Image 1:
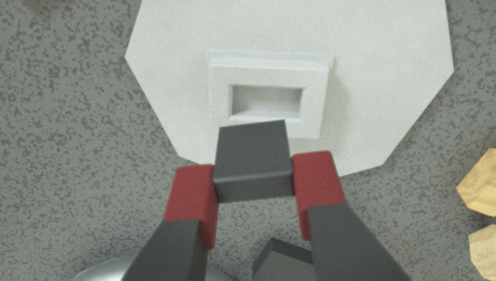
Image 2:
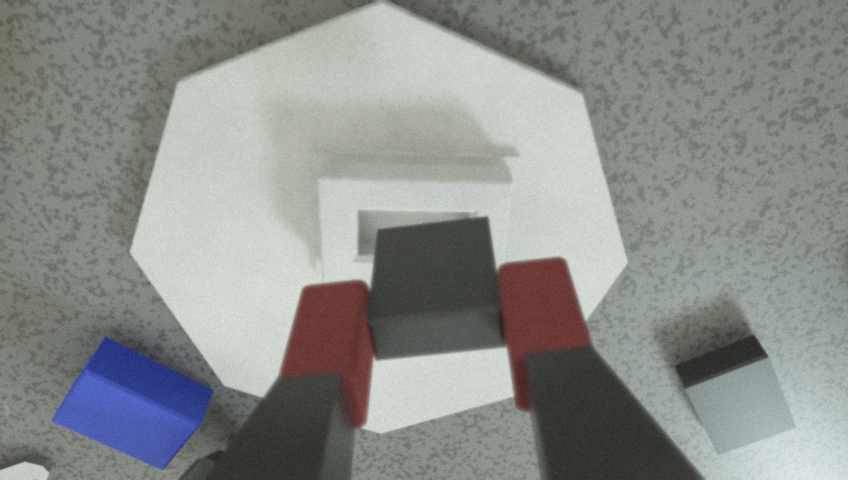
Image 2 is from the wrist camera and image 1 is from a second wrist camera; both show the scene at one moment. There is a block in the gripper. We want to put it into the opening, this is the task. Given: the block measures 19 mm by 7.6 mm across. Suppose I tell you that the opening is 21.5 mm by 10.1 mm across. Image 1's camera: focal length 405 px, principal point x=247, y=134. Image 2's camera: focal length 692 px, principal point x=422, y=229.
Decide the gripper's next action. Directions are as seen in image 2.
Twist the block 10.0 degrees clockwise, as seen from its rear end. Move the block 3.9 mm left and 5.0 mm farther from the camera. Then slide it straight in.
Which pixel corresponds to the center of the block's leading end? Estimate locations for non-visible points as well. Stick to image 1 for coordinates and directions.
x=253, y=133
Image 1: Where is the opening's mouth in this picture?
x=266, y=104
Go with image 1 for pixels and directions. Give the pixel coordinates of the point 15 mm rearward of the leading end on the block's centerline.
x=254, y=162
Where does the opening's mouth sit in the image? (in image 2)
x=413, y=237
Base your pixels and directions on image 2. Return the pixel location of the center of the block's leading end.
x=435, y=239
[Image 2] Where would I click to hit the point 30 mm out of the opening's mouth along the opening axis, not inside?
x=414, y=340
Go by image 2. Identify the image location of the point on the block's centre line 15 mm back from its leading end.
x=436, y=290
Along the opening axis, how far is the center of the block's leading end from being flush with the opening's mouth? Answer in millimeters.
9.2 mm
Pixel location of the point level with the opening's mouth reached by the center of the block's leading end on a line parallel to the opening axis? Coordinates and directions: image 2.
x=434, y=213
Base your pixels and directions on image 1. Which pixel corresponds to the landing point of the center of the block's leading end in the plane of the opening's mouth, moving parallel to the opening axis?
x=254, y=118
